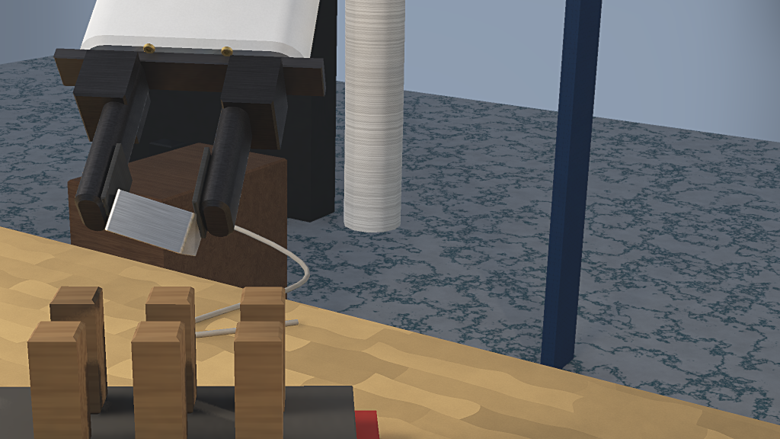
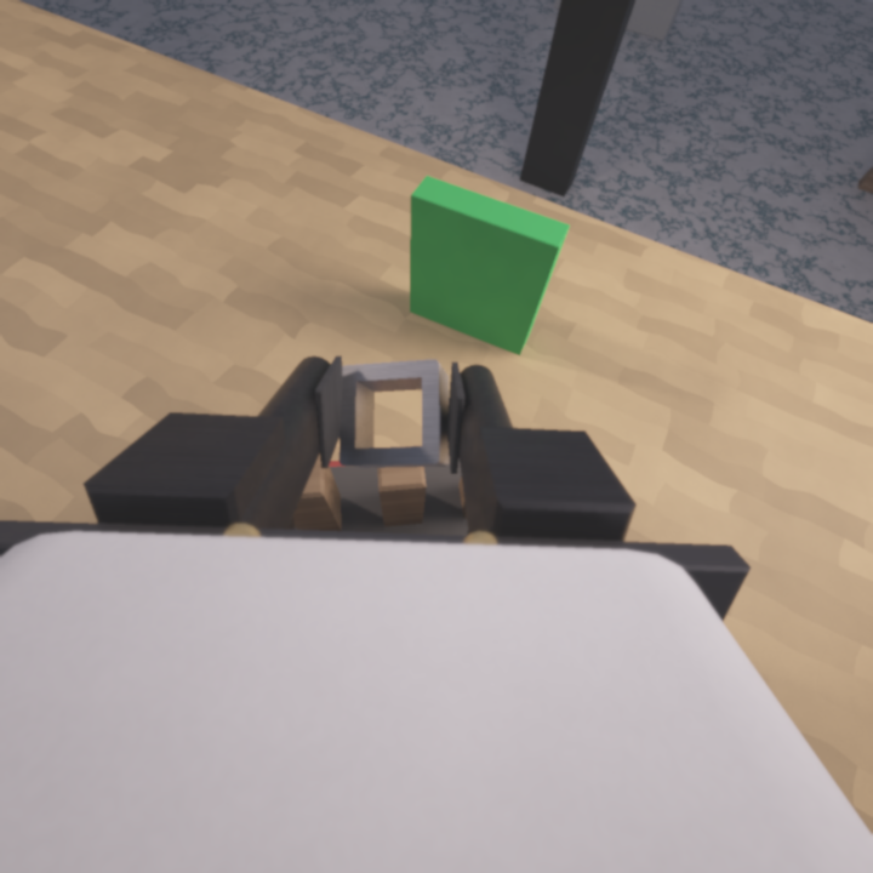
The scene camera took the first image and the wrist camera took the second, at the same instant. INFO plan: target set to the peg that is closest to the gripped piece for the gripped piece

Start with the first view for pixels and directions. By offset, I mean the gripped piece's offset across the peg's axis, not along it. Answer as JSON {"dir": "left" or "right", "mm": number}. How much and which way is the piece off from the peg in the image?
{"dir": "left", "mm": 2}
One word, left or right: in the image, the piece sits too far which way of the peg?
left
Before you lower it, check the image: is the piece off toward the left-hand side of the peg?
Yes
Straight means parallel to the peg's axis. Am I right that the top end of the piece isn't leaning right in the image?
No
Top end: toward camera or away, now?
away
